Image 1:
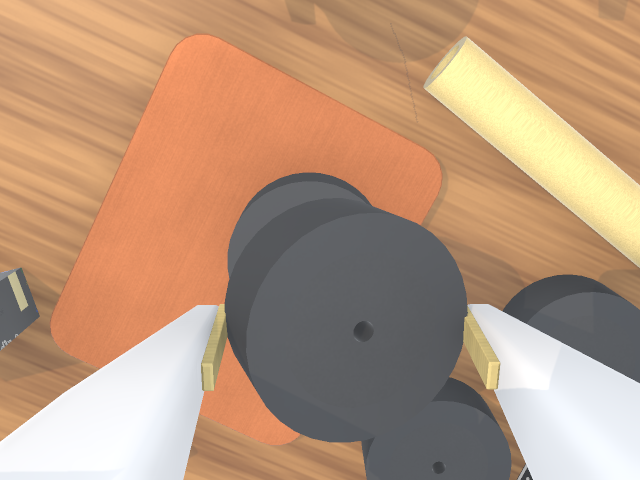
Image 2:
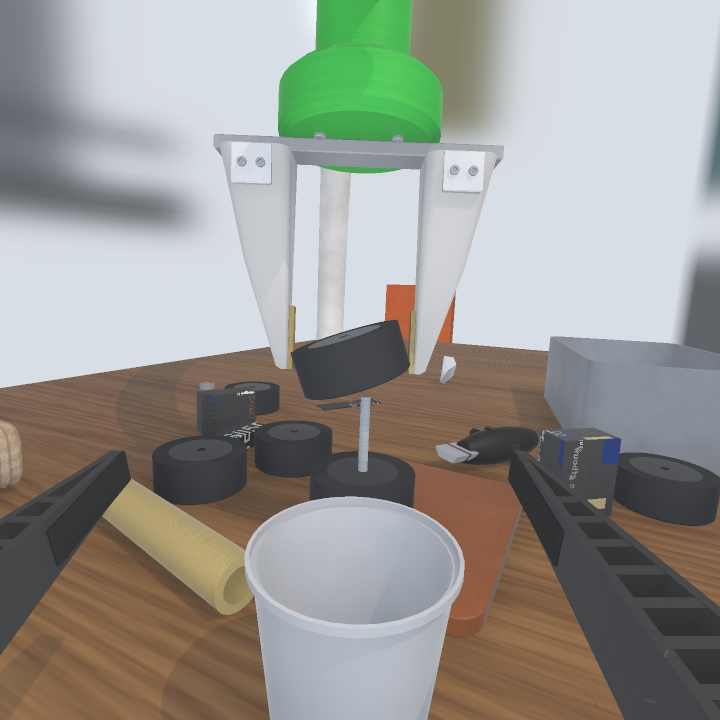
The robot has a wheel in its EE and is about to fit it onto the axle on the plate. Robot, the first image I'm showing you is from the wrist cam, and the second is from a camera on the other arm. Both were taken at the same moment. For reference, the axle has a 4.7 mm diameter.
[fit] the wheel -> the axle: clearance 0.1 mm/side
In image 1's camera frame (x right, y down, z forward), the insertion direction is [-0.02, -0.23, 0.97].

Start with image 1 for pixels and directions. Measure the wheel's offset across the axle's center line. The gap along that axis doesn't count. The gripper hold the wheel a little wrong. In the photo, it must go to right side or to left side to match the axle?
Left side
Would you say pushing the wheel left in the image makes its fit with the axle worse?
No
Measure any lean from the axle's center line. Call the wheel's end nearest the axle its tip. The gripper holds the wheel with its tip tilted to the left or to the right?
The tip is tilted to the left.
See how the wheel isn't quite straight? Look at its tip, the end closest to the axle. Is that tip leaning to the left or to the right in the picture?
Left
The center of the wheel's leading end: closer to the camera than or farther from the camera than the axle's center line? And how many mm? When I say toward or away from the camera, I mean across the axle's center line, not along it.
2.4 mm closer
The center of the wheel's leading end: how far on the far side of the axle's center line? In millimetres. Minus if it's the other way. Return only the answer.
-2.4
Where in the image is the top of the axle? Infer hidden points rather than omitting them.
(310, 301)
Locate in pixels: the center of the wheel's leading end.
(327, 301)
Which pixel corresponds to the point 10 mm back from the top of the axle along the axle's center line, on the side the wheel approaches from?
(310, 314)
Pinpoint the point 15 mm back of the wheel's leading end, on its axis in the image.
(351, 321)
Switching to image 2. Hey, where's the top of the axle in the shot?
(365, 396)
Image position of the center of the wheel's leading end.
(357, 380)
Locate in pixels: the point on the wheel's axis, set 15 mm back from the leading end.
(348, 350)
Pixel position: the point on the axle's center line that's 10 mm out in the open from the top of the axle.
(366, 376)
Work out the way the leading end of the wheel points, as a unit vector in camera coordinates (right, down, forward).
[0.29, 0.95, 0.16]
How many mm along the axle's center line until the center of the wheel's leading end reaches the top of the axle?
8.3 mm
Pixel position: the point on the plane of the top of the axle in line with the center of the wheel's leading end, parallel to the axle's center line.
(356, 397)
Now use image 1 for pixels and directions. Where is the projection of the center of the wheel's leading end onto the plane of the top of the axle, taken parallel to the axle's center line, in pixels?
(326, 291)
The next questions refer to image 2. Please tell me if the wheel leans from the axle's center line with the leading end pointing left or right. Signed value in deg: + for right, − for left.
19
